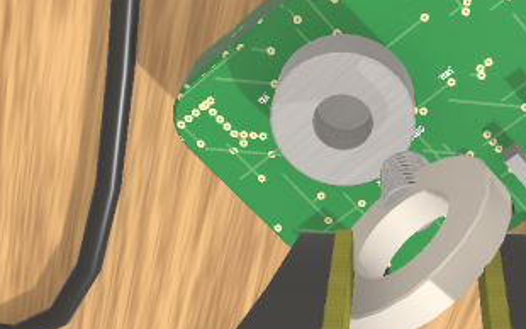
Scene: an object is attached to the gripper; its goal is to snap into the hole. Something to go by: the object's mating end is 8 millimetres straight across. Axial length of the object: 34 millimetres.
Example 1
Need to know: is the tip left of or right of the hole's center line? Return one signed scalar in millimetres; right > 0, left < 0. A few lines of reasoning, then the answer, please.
Tip at x=406, y=173, hole at x=342, y=122
Gap along the axis ≈ 7.4 mm
Pushed straight in, it lands at x=405, y=152
Its miss has a component of 63.9 px right
Scale that way ≈ 6.63 px/mm
Offset = 63.9 / 6.63 = 9.6 mm
=> +9.6

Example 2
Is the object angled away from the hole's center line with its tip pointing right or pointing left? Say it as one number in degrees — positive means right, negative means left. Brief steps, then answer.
Tip at x=406, y=173
30 mm back along its center line: x=419, y=289
If it were straight, that would be at x=408, y=286
The difference has a component of 10.5 px right
At about 8.31 px/mm, that's 10.5 / 8.31 = 1.3 mm
Its tail end leans asin(1.3 / 30) = 2° that way, so its tip points left
=> -2

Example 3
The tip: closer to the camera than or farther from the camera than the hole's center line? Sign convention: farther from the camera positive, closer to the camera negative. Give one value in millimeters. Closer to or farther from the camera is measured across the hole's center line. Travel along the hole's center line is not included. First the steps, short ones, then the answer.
Tip at x=406, y=173, hole at x=342, y=122
Gap along the axis ≈ 7.4 mm
Pushed straight in, it lands at x=405, y=152
Its miss has a component of 26.8 px farther from the camera
Scale that way ≈ 6.04 px/mm
Offset = 26.8 / 6.04 = 4.4 mm
=> +4.4

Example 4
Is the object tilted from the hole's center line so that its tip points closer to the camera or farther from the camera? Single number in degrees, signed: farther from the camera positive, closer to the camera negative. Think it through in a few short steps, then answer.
Tip at x=406, y=173
30 mm back along its center line: x=419, y=289
If it were straight, that would be at x=408, y=286
The difference has a component of 2.7 px farther from the camera
At about 6.98 px/mm, that's 2.7 / 6.98 = 0.4 mm
Its tail end leans asin(0.4 / 30) = 1° that way, so its tip points closer to the camera
=> -1

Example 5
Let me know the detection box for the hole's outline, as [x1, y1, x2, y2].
[312, 94, 373, 149]

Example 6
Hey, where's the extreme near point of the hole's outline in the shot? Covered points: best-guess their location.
x=343, y=94

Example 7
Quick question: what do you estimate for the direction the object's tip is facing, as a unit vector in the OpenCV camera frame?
[-0.06, -0.51, 0.86]

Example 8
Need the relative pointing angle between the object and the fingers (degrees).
4

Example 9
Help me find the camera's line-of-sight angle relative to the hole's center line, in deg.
24

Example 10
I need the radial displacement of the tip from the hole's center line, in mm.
10.6
